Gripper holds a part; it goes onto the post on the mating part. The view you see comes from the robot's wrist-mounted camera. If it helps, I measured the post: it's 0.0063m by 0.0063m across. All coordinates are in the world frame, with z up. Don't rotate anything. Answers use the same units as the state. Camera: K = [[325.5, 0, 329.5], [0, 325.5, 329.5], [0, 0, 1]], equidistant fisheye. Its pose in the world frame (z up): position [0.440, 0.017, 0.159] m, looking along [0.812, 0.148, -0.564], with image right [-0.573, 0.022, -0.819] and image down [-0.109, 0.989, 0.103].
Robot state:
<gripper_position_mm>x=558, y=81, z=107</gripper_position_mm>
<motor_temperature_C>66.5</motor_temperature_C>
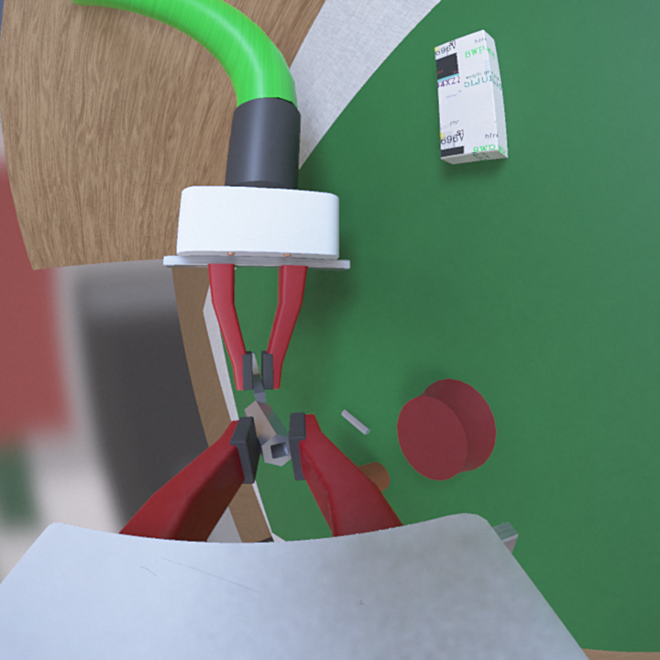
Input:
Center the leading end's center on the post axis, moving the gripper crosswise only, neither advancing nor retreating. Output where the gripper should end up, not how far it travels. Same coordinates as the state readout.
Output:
x=557, y=81, z=104

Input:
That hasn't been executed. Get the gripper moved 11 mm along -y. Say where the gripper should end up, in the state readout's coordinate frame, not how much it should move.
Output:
x=558, y=70, z=107
